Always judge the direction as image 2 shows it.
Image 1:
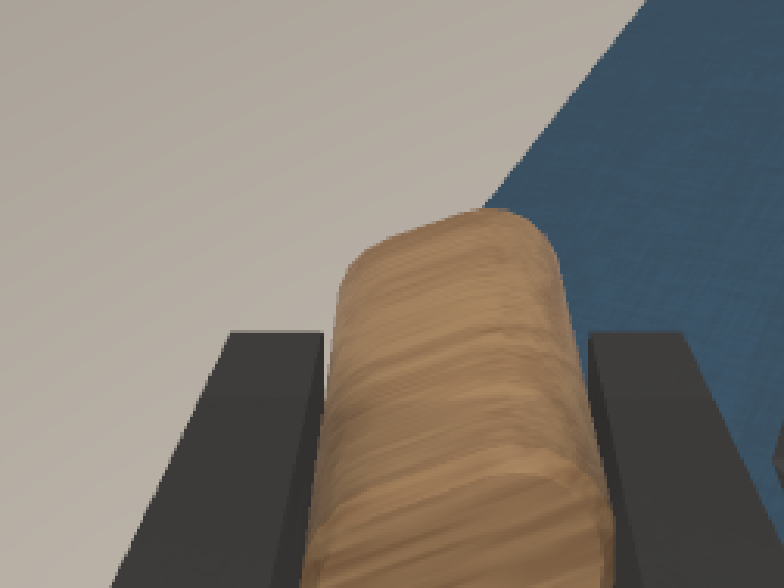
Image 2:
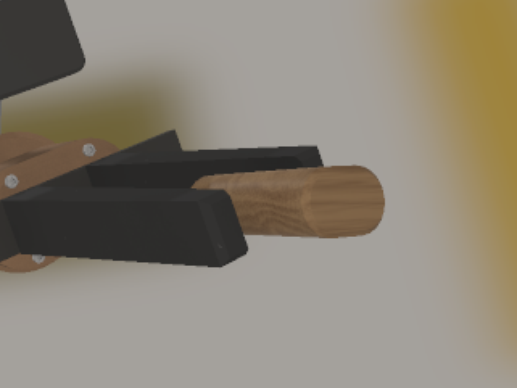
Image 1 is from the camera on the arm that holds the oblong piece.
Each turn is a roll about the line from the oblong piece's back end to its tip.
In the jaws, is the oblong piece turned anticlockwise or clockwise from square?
Clockwise
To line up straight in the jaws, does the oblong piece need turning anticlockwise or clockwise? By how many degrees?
19 degrees anticlockwise
